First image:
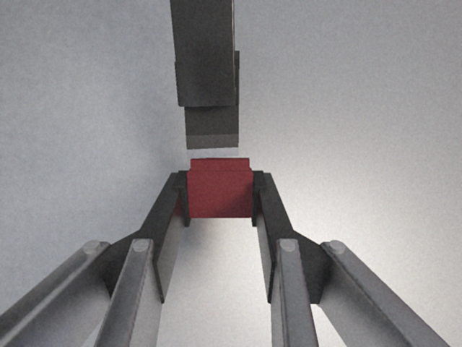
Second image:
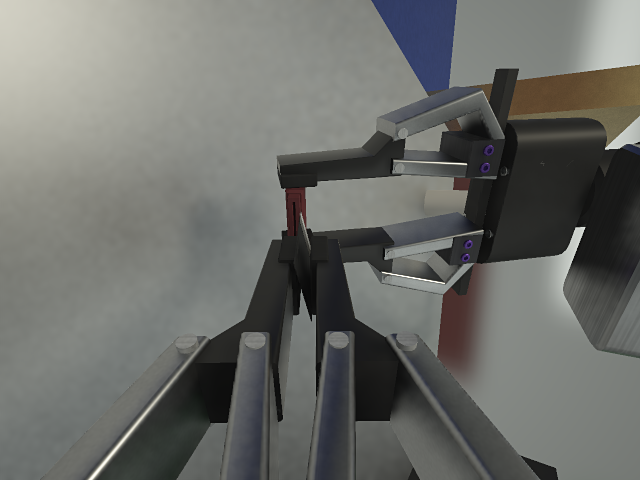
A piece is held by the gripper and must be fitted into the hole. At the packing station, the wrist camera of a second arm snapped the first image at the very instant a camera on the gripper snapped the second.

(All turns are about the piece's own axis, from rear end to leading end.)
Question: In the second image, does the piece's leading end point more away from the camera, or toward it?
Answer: away
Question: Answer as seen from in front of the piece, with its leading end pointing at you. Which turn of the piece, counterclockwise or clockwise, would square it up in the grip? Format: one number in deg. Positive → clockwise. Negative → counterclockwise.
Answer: -12
